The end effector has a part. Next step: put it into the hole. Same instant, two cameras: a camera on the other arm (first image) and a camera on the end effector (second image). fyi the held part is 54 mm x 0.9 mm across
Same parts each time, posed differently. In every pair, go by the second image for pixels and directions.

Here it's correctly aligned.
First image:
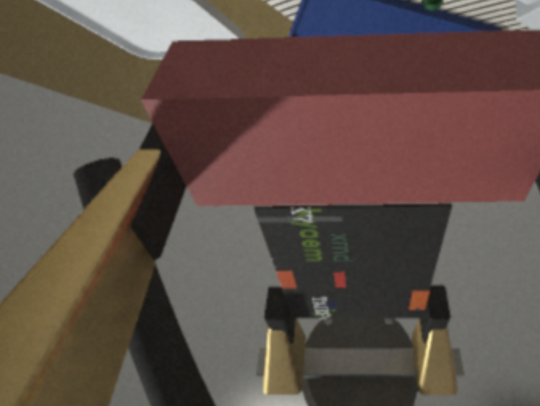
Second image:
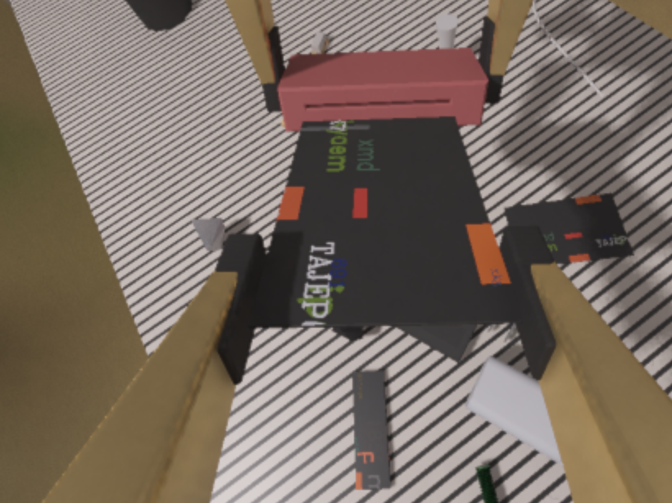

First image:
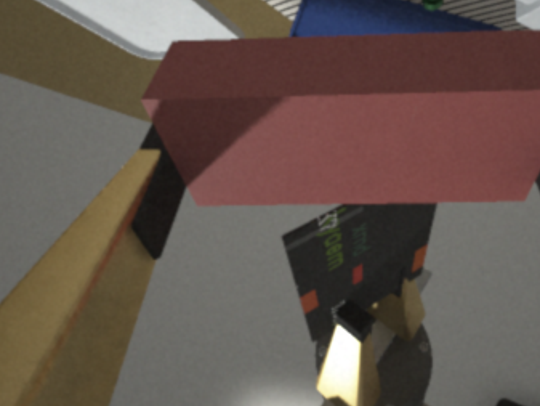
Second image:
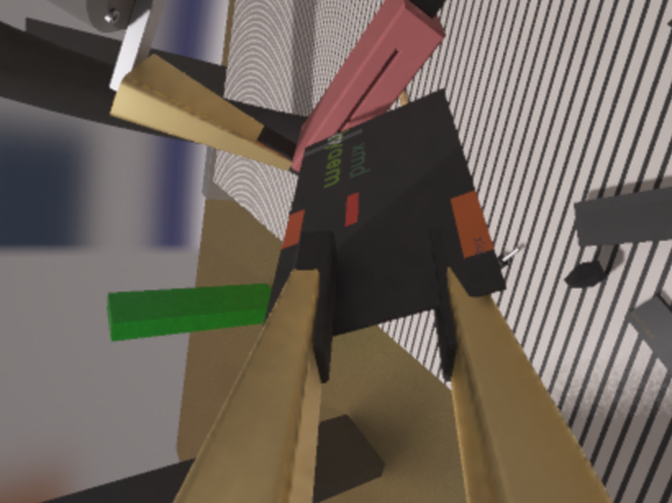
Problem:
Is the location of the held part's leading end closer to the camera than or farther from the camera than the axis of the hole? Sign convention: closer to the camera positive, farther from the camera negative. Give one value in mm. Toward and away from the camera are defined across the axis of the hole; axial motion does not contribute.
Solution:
2
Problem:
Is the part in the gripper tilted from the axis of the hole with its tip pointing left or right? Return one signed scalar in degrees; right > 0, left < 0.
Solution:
0.1
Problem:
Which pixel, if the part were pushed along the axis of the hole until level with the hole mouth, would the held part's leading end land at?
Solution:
[371, 106]
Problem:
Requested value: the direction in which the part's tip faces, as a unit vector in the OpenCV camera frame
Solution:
[0.01, -0.65, 0.76]

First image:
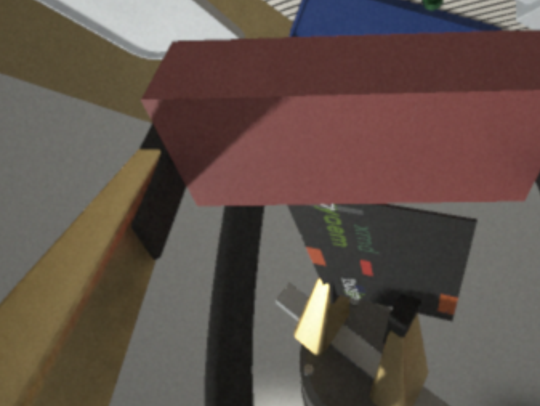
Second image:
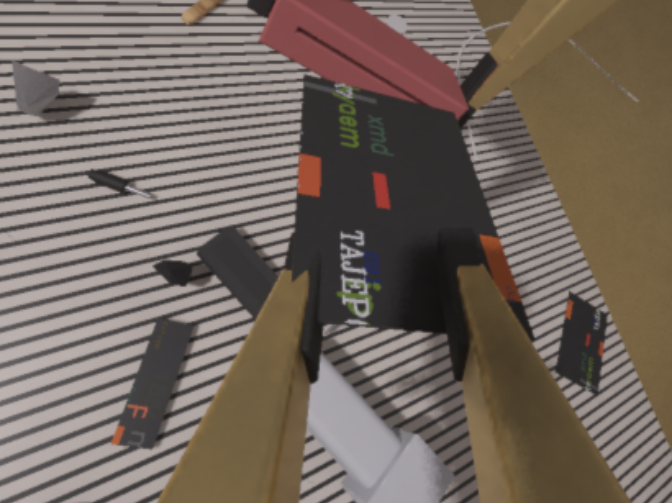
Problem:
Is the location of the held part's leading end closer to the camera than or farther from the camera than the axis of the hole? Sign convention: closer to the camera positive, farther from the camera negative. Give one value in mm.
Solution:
-3
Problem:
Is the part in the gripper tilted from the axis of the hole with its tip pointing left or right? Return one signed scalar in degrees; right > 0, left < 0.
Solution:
-2.1
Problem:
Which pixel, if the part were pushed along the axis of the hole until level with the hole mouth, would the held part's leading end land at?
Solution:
[381, 80]
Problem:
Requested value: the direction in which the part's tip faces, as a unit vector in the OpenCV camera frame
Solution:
[-0.07, -0.75, 0.66]
